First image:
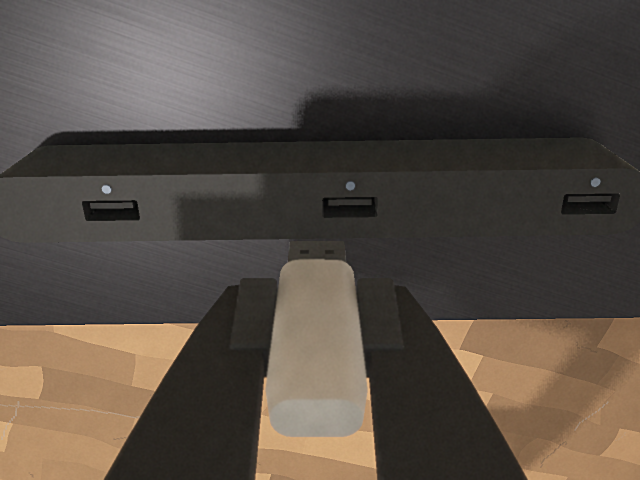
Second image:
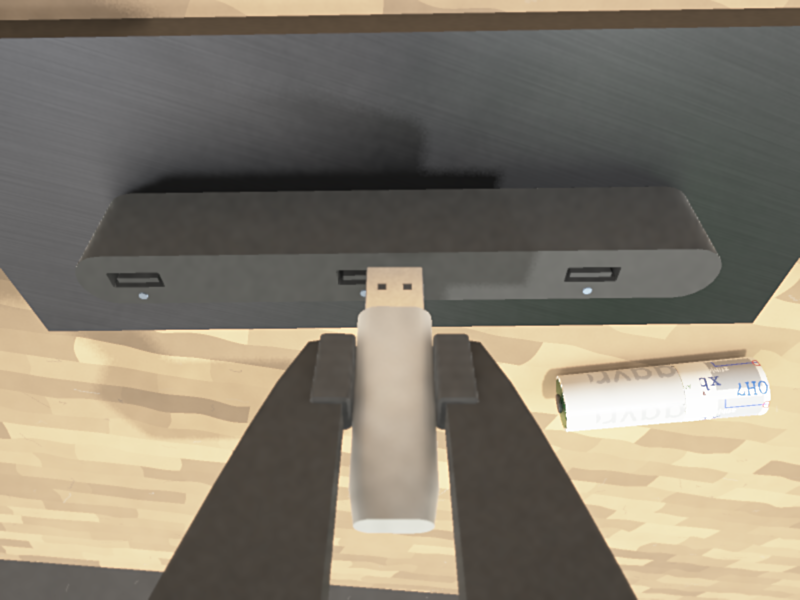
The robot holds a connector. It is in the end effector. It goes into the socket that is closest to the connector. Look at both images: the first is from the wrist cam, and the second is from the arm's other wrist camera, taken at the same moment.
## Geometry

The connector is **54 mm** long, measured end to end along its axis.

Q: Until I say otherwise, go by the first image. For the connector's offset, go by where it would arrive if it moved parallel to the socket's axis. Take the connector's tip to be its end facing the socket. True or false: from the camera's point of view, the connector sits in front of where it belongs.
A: False

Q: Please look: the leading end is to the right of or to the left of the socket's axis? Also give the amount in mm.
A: 7.8 mm left

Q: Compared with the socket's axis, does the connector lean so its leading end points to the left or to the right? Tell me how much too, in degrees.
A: 0°

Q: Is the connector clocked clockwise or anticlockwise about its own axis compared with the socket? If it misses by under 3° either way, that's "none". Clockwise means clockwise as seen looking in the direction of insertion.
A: none

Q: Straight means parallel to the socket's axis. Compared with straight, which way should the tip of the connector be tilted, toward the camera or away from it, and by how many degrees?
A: Toward the camera, 2°

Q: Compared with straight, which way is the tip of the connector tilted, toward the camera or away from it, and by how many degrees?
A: Away from the camera, 2°
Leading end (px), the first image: [317, 249]
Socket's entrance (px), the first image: [350, 207]
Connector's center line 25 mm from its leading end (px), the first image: [316, 309]
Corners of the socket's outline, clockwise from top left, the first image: [322, 197], [378, 196], [377, 217], [322, 217]
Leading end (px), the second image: [394, 273]
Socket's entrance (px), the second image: [363, 277]
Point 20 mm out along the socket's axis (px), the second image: [359, 345]
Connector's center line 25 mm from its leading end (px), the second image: [394, 371]
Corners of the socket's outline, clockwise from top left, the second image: [335, 270], [389, 269], [390, 284], [337, 284]
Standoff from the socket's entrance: 6.2 mm
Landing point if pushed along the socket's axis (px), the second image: [394, 254]
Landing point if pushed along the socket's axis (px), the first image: [317, 237]
